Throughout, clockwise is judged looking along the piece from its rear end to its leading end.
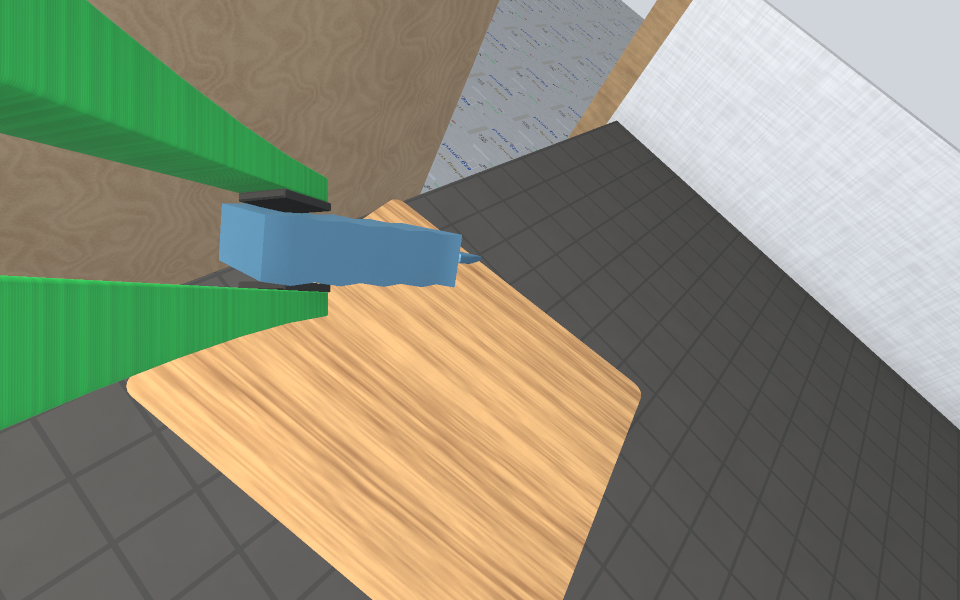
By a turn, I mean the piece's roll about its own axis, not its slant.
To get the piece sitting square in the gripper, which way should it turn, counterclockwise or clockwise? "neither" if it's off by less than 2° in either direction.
counterclockwise

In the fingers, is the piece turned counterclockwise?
no
